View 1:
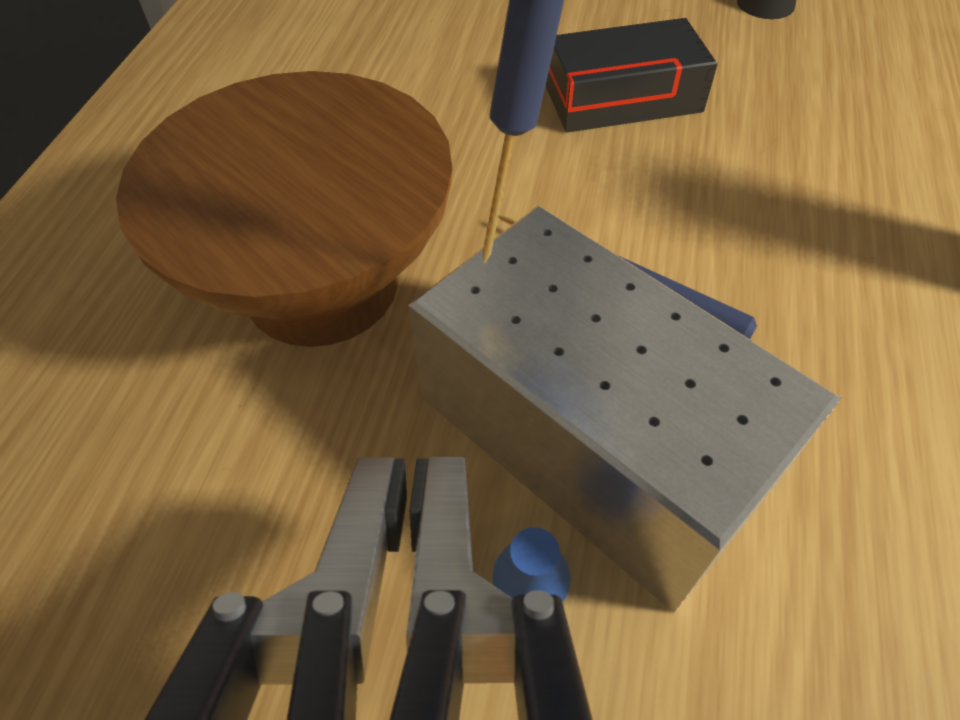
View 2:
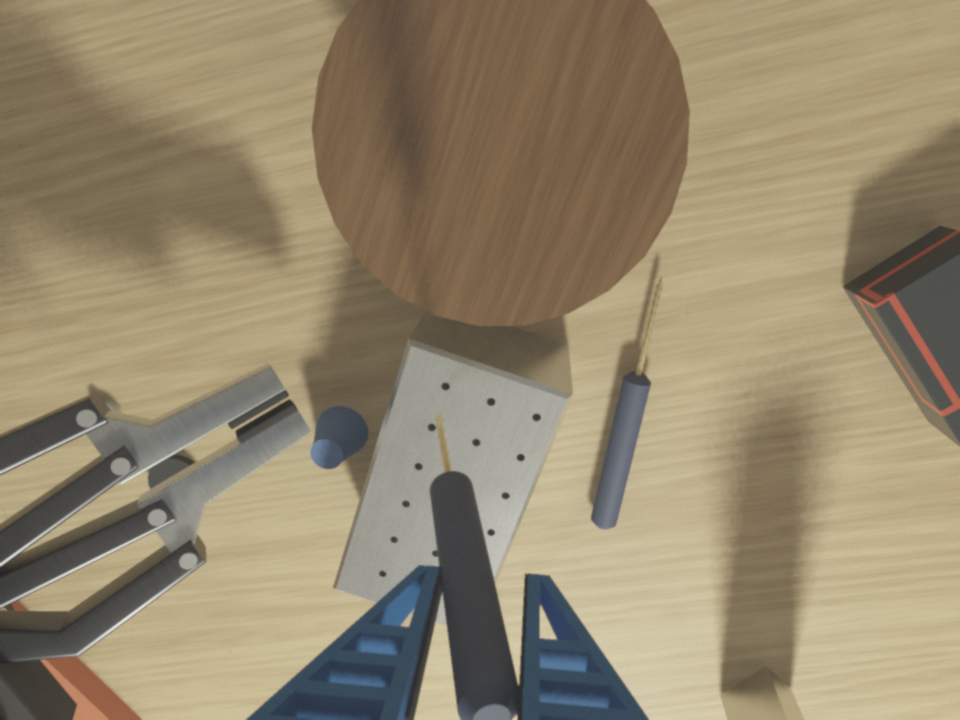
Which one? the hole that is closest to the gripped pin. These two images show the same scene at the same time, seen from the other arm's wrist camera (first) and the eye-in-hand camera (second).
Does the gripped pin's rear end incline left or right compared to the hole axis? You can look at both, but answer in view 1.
Right
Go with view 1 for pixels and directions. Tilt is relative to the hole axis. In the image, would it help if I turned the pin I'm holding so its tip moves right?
Yes
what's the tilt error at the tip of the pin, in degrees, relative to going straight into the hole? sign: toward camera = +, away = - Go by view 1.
+10°
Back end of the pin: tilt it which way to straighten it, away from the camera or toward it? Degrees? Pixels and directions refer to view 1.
Toward the camera, 10°
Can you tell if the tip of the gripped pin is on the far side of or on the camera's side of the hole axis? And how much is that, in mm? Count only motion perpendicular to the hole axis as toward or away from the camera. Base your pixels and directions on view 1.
Camera's side, 1.7 mm
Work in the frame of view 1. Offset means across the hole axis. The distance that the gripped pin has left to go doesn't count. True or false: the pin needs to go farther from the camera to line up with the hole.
True
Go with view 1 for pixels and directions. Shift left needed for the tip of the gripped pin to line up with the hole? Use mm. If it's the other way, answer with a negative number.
+2.3
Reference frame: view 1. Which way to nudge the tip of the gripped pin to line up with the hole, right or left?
Left
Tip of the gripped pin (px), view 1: (484,263)
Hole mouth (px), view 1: (475,290)
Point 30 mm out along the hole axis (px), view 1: (472,196)
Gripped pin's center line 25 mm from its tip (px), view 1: (503,165)
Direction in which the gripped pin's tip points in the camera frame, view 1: [-0.15, 0.70, 0.70]
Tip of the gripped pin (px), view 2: (437,412)
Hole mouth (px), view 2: (445,386)
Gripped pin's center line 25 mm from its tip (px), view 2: (446,464)
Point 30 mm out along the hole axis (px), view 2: (427,434)
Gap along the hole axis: 11.3 mm
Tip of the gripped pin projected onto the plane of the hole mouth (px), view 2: (443,395)
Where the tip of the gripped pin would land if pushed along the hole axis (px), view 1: (485,295)
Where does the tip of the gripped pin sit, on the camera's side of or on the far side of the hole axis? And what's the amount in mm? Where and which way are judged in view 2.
Far side, 2.8 mm
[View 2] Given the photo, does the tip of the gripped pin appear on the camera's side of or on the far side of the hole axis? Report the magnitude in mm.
Far side, 2.8 mm
